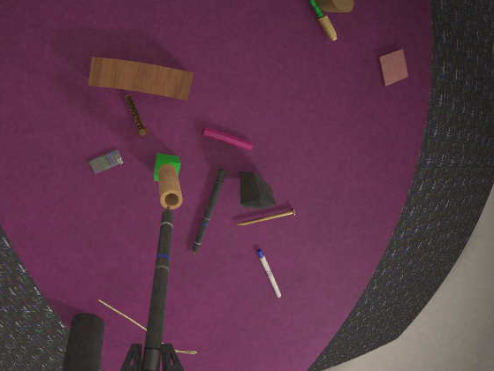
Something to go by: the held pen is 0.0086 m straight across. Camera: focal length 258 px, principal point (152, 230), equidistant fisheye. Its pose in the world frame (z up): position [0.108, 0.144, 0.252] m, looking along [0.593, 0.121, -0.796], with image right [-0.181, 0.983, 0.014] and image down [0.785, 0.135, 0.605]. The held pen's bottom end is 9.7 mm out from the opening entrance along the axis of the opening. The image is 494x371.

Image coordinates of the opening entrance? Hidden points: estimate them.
(171, 200)
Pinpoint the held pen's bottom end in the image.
(168, 206)
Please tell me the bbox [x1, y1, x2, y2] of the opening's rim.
[164, 193, 178, 205]
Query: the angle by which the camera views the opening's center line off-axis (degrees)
31 deg
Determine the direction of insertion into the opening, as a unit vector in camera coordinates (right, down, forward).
[-0.01, -0.60, 0.80]
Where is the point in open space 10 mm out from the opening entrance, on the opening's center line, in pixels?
(172, 206)
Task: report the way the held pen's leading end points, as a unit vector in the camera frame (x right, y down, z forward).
[0.11, -0.69, 0.72]
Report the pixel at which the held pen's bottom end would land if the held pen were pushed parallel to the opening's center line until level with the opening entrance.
(167, 199)
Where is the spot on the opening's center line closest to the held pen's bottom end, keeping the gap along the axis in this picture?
(172, 206)
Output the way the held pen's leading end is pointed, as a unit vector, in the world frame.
[-0.14, 0.10, -0.99]
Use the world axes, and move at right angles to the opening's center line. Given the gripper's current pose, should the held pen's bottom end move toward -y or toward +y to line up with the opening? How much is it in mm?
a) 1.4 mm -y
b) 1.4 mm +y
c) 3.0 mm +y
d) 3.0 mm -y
c
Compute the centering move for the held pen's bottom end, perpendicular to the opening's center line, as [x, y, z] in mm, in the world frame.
[-0.2, 3.0, 0.0]
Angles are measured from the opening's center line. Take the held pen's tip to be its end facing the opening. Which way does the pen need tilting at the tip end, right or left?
Left
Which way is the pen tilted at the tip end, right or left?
Right
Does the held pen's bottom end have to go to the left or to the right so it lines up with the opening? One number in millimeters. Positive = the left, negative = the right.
-2.9
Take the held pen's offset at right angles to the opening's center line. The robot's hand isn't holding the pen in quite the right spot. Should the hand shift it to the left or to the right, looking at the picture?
It should shift it to the right.
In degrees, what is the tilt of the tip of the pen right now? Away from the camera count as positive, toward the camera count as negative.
-6°
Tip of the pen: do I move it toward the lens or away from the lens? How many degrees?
Away from the lens, 6°
